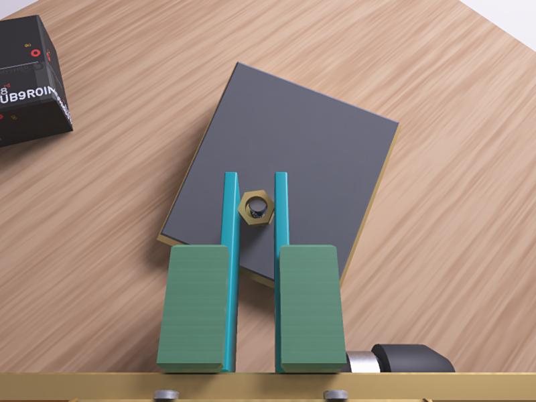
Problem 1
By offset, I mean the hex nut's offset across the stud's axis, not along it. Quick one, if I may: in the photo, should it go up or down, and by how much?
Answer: Up, 2.5 mm
